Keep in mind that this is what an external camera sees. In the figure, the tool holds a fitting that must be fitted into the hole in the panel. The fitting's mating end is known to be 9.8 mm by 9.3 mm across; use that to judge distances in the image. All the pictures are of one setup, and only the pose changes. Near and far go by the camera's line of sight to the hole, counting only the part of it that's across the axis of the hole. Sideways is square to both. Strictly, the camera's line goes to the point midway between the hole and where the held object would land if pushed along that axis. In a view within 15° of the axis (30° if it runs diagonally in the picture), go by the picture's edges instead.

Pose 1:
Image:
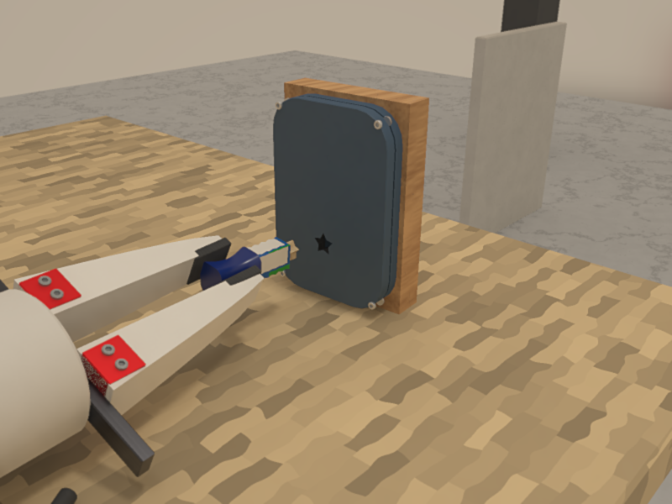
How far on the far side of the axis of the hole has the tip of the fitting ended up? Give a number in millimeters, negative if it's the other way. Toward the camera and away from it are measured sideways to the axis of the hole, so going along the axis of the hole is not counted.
4.3
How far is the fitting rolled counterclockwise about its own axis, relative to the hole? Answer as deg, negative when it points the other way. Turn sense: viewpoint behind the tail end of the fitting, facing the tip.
-6
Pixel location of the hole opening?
[323, 243]
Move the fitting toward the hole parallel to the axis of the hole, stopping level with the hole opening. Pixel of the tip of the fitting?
[313, 238]
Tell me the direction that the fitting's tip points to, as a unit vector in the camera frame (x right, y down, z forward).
[0.69, -0.30, 0.66]
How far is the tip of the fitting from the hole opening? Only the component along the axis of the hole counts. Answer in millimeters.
17.4 mm

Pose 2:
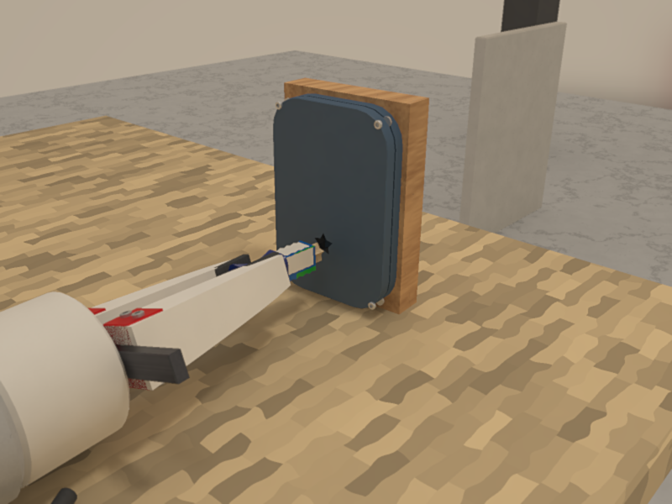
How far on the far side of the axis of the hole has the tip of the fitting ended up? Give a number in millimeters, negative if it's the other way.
1.4
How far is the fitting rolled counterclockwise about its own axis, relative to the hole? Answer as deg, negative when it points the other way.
2
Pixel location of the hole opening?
[323, 243]
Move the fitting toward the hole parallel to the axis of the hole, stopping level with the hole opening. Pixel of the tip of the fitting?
[323, 248]
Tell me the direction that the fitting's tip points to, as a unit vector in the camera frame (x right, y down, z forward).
[0.69, -0.30, 0.66]
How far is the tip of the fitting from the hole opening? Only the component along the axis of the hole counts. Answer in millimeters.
5.0 mm

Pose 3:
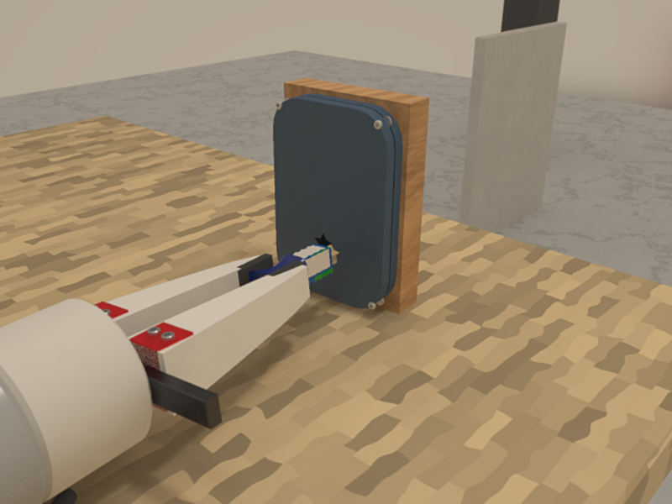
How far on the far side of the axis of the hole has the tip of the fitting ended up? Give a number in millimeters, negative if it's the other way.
-8.0
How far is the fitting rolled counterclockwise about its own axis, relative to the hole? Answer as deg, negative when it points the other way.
6
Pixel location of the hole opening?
[323, 243]
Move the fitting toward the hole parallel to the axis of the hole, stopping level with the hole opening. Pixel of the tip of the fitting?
[338, 250]
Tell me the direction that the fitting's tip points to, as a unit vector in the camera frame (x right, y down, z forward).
[0.62, -0.32, 0.71]
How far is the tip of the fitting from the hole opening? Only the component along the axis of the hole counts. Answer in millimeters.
5.8 mm

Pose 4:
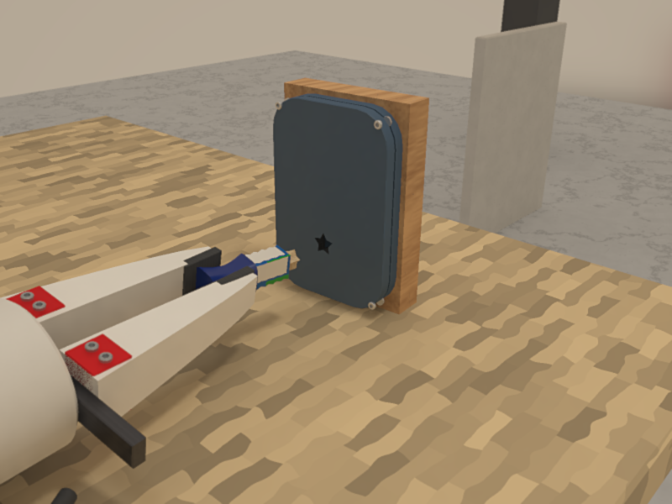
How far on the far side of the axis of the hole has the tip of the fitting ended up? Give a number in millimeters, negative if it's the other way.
-1.4
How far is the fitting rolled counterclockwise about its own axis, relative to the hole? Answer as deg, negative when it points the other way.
-10
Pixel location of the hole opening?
[323, 243]
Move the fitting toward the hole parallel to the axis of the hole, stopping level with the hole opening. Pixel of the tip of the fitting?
[324, 242]
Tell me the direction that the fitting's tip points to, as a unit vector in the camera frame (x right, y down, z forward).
[0.75, -0.26, 0.61]
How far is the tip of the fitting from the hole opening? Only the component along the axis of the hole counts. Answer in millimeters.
25.1 mm

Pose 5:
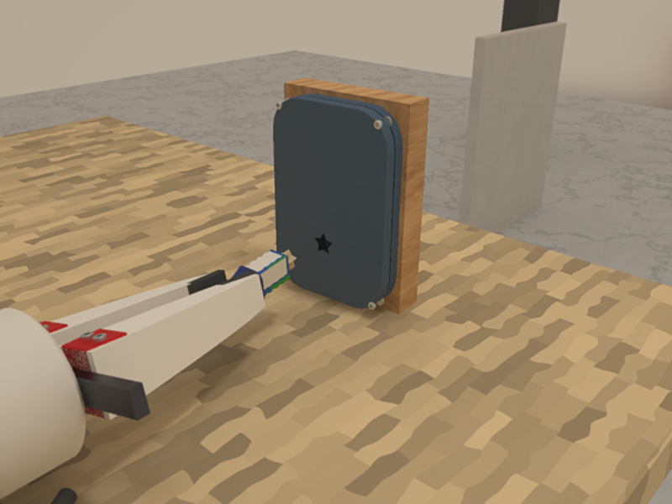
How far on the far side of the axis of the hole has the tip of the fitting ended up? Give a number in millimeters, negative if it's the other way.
1.1
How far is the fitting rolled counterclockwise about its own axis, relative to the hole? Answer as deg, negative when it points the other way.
-2
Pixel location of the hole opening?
[323, 243]
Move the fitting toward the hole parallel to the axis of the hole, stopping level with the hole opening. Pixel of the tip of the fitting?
[320, 242]
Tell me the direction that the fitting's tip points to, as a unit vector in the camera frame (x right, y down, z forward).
[0.60, -0.44, 0.67]
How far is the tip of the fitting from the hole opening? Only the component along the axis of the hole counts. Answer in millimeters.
25.2 mm
